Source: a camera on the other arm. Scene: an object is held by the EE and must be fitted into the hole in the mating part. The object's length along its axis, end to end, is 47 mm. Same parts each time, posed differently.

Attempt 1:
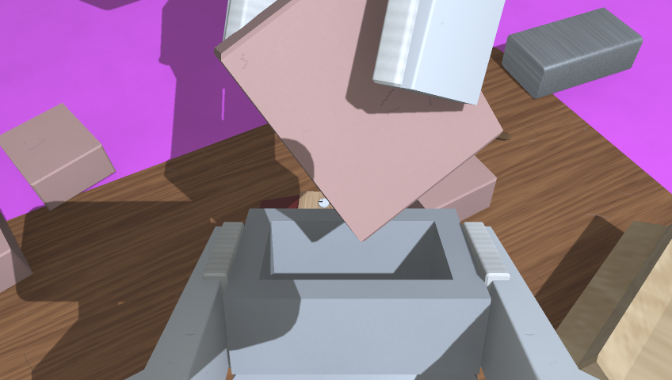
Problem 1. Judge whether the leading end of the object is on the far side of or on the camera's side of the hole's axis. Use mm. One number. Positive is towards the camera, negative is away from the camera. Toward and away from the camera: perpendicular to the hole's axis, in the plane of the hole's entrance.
-1.4

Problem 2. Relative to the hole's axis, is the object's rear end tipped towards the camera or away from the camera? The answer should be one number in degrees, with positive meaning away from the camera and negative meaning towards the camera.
-5
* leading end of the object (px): [414, 175]
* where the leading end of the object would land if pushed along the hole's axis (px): [409, 247]

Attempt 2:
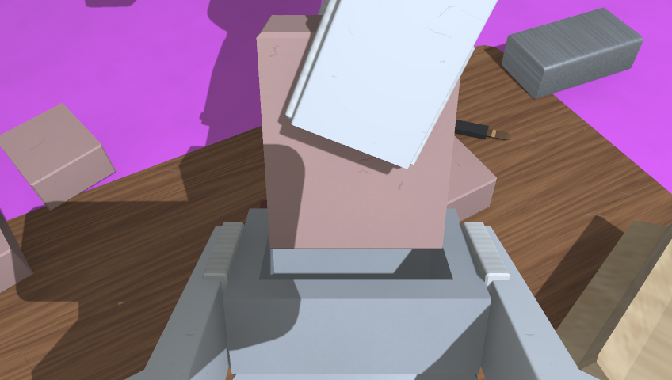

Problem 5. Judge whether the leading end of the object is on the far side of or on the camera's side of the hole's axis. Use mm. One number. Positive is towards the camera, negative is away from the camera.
0.0

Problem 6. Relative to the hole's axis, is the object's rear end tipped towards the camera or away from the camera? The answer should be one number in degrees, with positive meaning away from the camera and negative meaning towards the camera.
0
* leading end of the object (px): [354, 227]
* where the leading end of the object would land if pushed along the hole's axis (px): [354, 247]

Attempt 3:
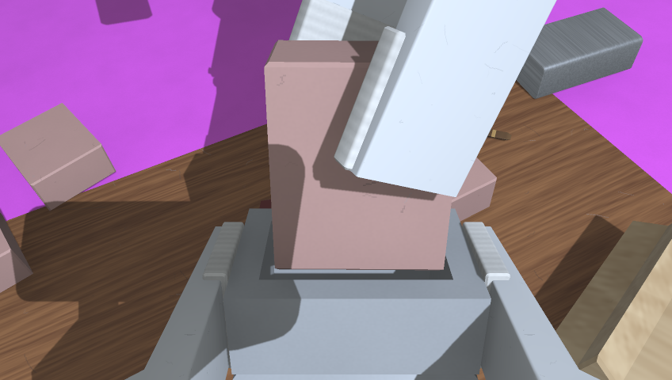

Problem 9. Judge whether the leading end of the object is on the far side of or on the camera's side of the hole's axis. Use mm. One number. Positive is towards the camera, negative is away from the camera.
-0.1

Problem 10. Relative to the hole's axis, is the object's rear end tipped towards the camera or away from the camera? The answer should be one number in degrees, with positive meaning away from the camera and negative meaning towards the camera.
0
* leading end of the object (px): [357, 246]
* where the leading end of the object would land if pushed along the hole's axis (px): [357, 247]

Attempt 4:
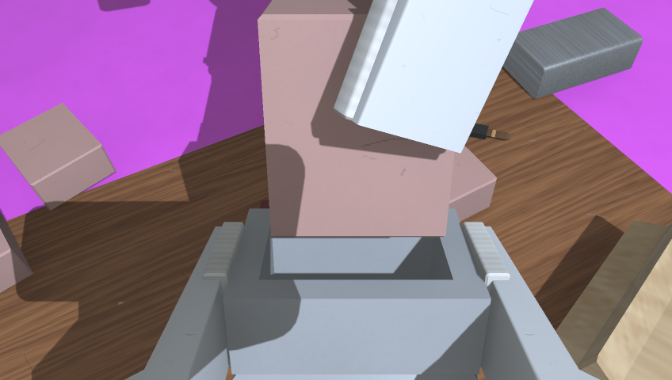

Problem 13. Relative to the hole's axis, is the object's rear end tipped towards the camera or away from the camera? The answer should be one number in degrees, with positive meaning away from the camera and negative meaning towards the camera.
0
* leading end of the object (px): [356, 215]
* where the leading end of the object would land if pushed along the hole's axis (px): [356, 247]

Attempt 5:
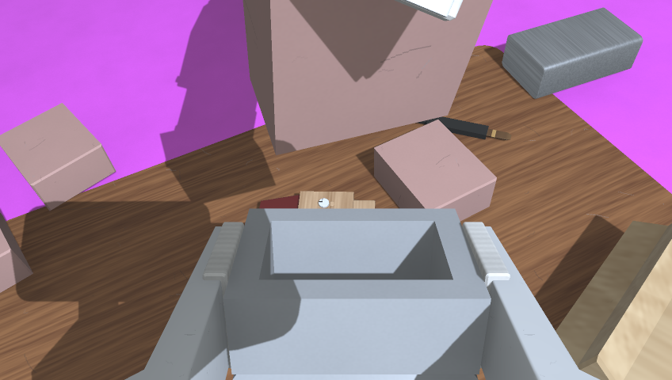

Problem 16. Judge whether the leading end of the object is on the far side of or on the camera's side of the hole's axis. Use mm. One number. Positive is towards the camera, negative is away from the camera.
-2.5

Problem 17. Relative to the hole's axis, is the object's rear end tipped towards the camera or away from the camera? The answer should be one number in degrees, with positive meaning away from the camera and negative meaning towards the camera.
-32
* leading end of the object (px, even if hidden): [347, 99]
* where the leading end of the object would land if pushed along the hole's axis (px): [346, 242]

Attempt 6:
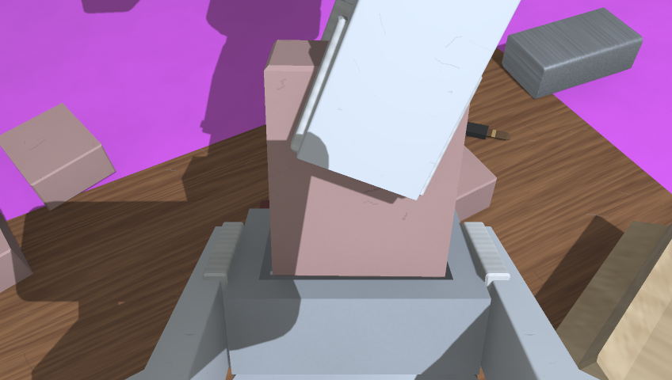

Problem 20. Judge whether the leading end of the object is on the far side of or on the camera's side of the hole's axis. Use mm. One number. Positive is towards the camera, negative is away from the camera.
+2.9

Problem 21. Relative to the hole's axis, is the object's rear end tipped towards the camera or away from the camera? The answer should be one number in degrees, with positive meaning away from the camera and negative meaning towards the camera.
-2
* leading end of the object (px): [356, 251]
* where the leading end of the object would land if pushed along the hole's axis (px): [356, 254]
